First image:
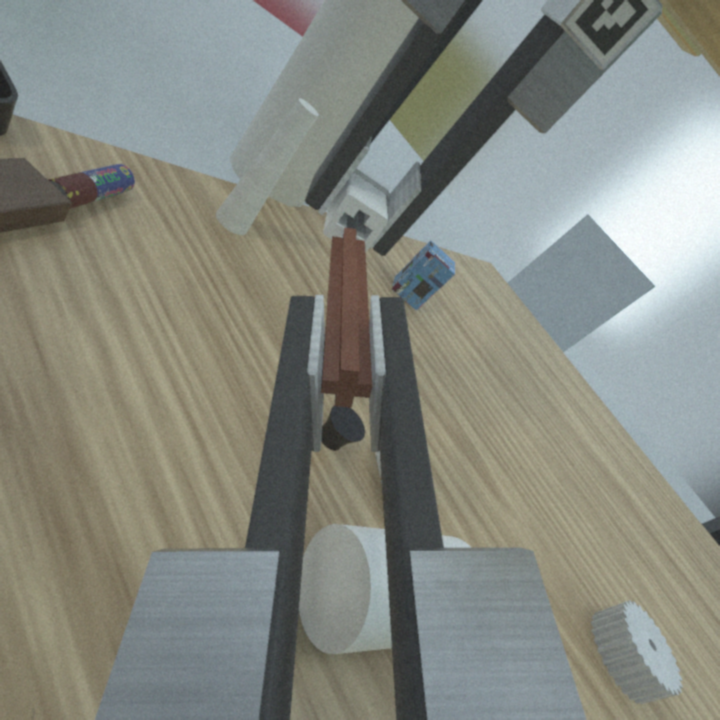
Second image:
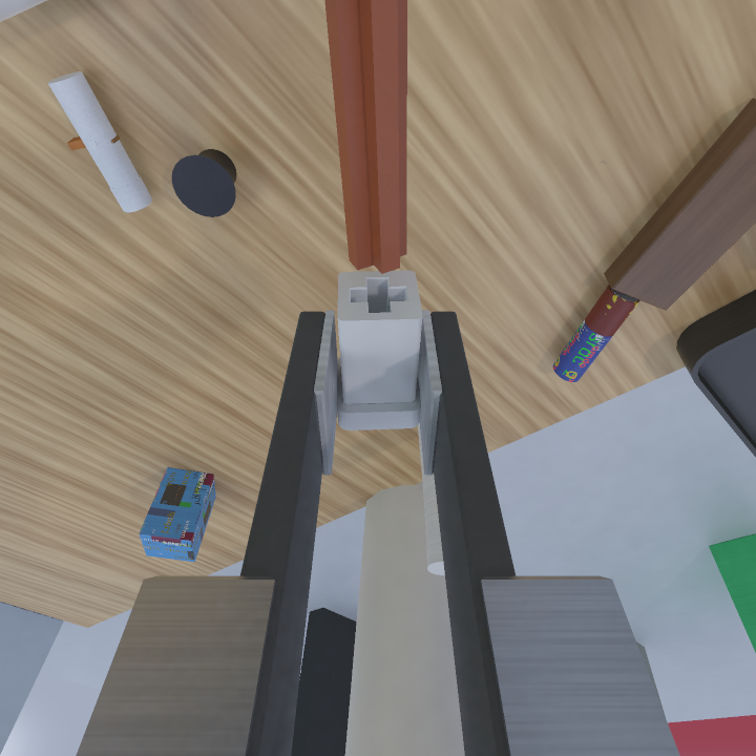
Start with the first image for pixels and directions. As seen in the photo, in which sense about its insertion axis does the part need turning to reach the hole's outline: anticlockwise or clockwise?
clockwise
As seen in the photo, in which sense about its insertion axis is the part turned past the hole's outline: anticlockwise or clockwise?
anticlockwise
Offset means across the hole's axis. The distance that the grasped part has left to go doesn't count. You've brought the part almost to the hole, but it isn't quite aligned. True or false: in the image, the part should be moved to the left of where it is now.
False
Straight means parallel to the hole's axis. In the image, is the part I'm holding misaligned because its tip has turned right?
No
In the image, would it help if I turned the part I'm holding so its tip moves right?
Yes
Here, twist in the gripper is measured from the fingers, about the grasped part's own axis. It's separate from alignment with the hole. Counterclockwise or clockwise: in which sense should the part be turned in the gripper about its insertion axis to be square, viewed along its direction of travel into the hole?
Counterclockwise
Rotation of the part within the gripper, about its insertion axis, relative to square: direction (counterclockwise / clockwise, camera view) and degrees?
clockwise, 7°
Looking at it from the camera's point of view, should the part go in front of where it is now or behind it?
front
